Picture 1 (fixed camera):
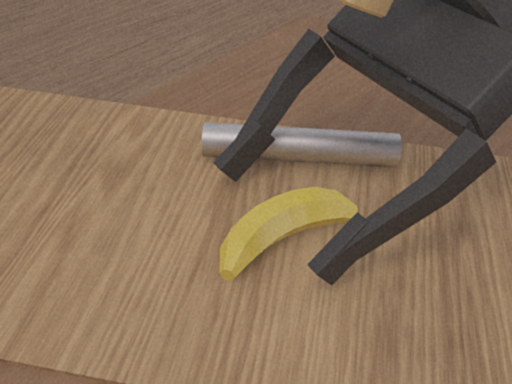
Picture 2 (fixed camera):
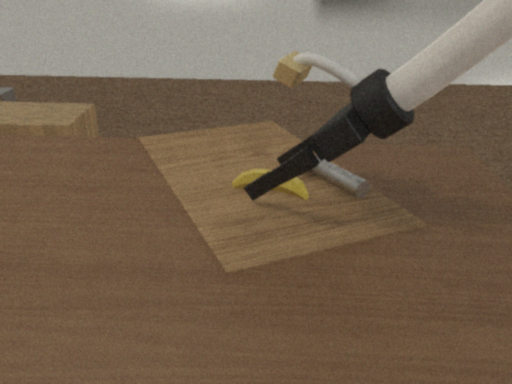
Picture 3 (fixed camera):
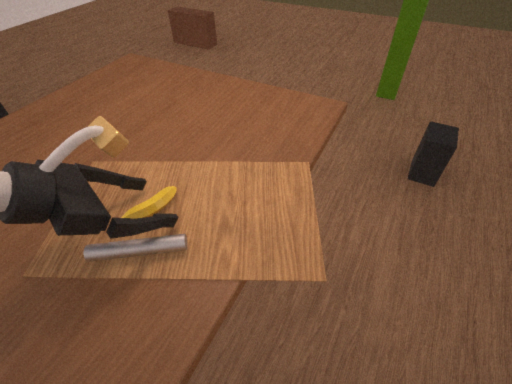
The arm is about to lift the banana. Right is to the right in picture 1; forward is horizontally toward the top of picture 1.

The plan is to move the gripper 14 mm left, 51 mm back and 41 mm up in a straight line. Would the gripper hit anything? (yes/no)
no
